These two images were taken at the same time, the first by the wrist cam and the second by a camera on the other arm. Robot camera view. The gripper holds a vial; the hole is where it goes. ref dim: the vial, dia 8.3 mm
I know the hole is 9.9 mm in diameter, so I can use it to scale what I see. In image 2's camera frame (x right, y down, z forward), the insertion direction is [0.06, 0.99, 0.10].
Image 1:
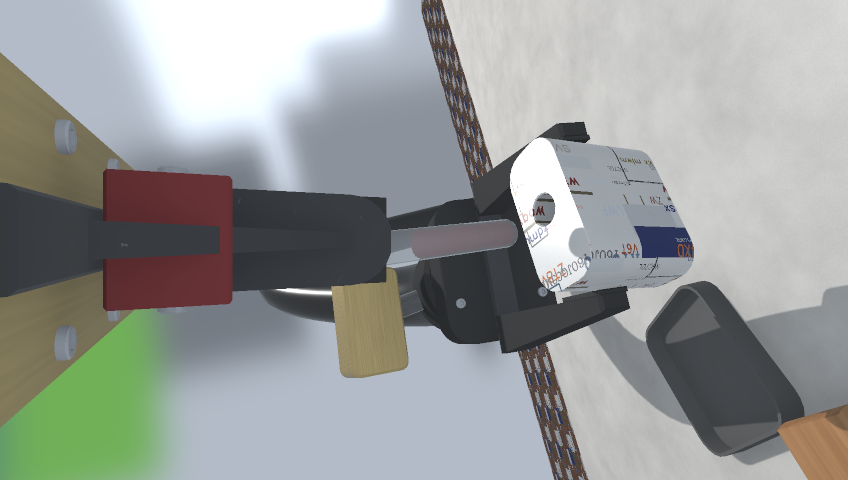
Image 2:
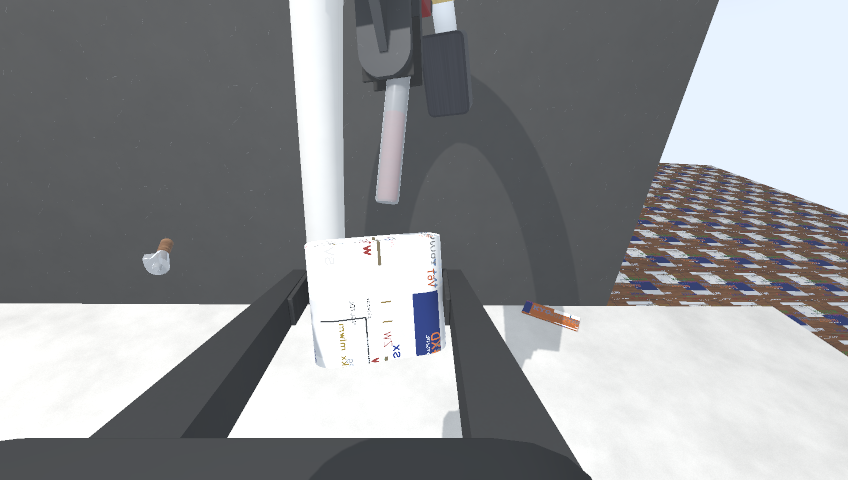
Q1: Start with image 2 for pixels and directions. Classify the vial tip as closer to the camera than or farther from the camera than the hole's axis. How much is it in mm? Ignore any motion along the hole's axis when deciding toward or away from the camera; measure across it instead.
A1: closer, 2.7 mm

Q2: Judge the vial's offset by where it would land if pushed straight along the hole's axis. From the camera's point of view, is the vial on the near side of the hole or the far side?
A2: The near side.

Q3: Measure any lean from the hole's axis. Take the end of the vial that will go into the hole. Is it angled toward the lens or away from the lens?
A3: Toward the lens

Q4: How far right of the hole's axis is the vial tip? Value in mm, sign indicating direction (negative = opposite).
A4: 6.9

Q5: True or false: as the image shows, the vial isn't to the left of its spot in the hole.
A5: True
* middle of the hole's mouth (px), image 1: (543, 209)
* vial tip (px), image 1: (508, 232)
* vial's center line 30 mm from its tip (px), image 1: (424, 243)
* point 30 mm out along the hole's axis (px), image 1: (457, 205)
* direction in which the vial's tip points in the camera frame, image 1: [0.83, -0.10, 0.56]
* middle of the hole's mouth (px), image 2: (370, 238)
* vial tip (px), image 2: (386, 202)
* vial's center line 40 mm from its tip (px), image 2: (397, 92)
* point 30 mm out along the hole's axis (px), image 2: (364, 155)
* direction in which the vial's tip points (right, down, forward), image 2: [-0.09, 1.00, -0.04]
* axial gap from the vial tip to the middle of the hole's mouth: 12.8 mm
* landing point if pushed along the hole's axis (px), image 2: (389, 238)
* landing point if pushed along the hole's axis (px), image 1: (543, 233)

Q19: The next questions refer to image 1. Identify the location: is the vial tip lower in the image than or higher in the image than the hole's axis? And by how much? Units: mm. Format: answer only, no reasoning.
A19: lower, 7.4 mm

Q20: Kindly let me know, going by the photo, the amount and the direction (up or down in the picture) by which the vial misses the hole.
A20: Down, 7.4 mm
